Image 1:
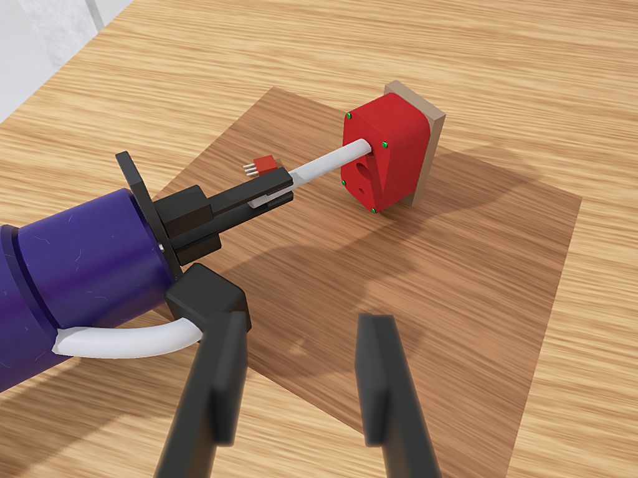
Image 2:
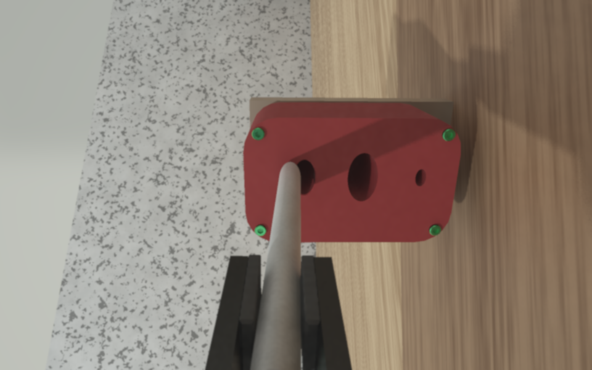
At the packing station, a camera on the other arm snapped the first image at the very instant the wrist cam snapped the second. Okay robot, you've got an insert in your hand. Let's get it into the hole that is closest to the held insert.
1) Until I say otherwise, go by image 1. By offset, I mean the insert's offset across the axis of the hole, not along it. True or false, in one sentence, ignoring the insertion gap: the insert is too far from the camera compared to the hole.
False, it is not too far from the camera.
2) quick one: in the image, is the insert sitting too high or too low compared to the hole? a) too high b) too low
a
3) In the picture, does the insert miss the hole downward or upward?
It misses upward in the picture.
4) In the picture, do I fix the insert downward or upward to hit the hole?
Fix it downward in the picture.
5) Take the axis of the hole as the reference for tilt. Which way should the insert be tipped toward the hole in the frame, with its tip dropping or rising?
rising
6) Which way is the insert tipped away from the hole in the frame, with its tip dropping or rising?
dropping
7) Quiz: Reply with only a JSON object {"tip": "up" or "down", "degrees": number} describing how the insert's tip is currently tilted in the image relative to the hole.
{"tip": "down", "degrees": 2}
